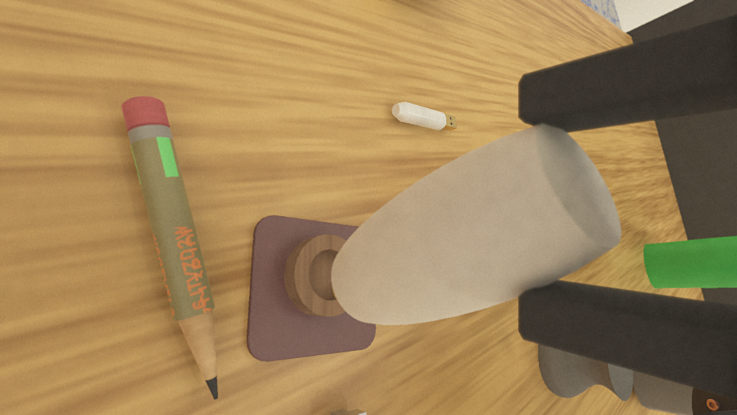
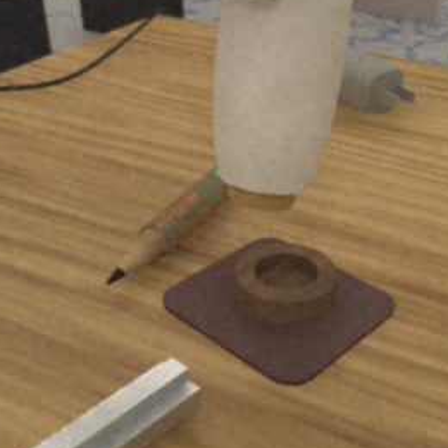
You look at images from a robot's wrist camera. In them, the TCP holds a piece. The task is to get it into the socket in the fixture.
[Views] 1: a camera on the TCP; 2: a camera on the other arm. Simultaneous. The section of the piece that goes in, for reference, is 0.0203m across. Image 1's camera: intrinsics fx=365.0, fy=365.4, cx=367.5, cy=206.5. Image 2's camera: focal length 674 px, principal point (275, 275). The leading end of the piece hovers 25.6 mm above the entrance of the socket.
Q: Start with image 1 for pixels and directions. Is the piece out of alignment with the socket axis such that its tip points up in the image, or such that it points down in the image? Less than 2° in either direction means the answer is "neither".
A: down
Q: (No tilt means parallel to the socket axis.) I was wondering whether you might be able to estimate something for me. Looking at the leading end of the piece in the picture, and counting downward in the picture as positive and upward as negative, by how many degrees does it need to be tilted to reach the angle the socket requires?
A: -13.0°
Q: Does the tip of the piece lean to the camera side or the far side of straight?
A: It leans to the far side, by 2.2°.
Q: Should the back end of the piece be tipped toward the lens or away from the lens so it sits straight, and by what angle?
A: Away from the lens, 2.2°
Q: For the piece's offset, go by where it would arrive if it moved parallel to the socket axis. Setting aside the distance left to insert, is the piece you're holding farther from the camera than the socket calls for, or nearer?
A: Nearer
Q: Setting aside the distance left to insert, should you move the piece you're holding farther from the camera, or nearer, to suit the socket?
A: Farther
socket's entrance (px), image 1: (330, 274)
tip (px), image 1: (355, 286)
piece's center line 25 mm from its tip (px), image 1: (401, 264)
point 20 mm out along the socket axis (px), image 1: (360, 271)
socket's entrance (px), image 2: (286, 270)
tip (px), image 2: (261, 200)
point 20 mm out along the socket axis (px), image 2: (288, 217)
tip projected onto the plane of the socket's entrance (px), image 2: (260, 269)
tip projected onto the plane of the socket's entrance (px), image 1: (316, 287)
